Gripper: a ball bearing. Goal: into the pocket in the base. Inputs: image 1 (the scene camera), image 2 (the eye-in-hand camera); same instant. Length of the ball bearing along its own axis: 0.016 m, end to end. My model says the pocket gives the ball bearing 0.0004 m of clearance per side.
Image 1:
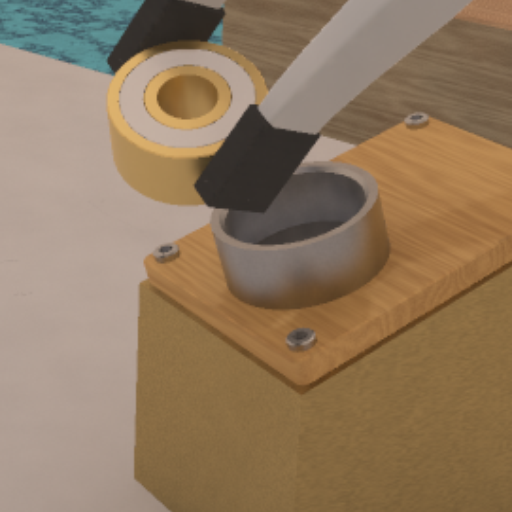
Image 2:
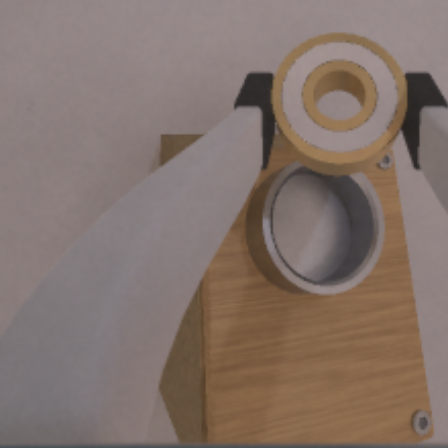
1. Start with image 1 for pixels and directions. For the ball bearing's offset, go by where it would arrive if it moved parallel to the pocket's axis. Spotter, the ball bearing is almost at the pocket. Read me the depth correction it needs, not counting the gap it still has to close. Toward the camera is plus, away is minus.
-19.0 mm

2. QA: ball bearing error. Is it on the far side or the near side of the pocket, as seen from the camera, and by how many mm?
Near side, 19.0 mm

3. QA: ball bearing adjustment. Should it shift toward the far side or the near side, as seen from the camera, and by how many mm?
Far side, 19.0 mm

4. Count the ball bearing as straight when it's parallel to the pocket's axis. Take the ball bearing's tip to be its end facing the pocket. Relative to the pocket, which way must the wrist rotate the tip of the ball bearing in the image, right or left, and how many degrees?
Right, 9 degrees

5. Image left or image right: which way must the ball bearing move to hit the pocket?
Image right

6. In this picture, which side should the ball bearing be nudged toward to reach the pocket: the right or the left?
It should be nudged toward the right.

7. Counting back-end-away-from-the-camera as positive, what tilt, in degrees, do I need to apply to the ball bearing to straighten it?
24 degrees
